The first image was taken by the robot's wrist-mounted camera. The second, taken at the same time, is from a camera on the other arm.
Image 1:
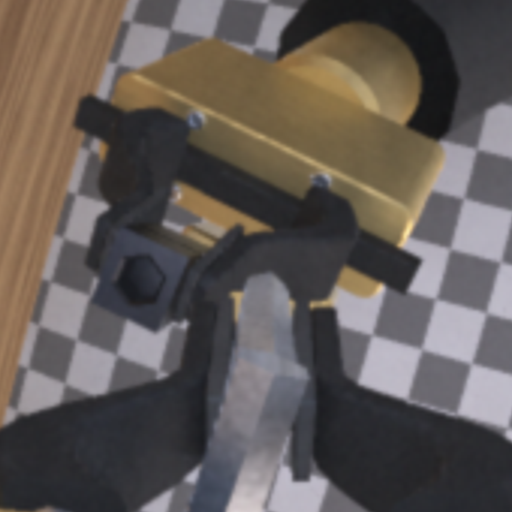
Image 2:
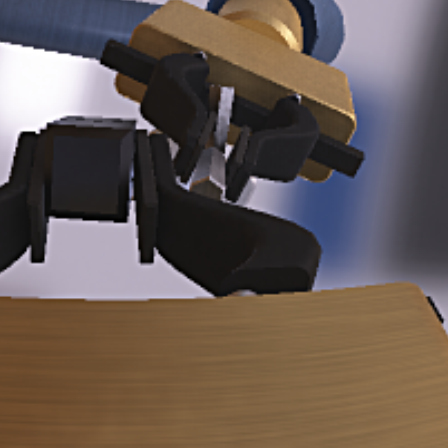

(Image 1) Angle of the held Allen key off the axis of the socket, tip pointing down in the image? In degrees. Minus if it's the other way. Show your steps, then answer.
Tip at (264, 294)
50 mm back along its center line: (262, 367)
If it were straight, that would be at (221, 343)
The difference has a component of 23.6 px down in the image
At about 8.24 px/mm, that's 23.6 / 8.24 = 2.9 mm
Its rear end leans asin(2.9 / 50) = 3° that way, so its tip points up in the image
=> -3
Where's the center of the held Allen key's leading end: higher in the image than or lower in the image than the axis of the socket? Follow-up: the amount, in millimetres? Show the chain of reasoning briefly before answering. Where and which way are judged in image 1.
Tip at (264, 294), socket at (138, 280)
Gap along the axis ≈ 1.0 mm
Pushed straight in, it lands at (265, 293)
Its miss has a component of 11.2 px down in the image
Scale that way ≈ 5.53 px/mm
Offset = 11.2 / 5.53 = 2.0 mm
=> Lower, 2.0 mm
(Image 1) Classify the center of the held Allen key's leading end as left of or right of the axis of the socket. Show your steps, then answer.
Tip at (264, 294), socket at (138, 280)
Gap along the axis ≈ 1.0 mm
Pushed straight in, it lands at (265, 293)
Its miss has a component of 126.9 px right
Scale that way ≈ 5.48 px/mm
Offset = 126.9 / 5.48 = 23.2 mm
=> Right
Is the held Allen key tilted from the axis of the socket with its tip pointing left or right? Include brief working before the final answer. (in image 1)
Tip at (264, 294)
50 mm back along its center line: (262, 367)
If it were straight, that would be at (221, 343)
The difference has a component of 40.5 px right
At about 8.38 px/mm, that's 40.5 / 8.38 = 4.8 mm
Its rear end leans asin(4.8 / 50) = 6° that way, so its tip points left
=> Left
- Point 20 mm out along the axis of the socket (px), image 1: (107, 292)
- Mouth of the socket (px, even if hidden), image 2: (100, 155)
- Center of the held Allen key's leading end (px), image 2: (206, 196)
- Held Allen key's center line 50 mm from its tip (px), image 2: (210, 164)
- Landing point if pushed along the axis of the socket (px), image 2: (206, 197)
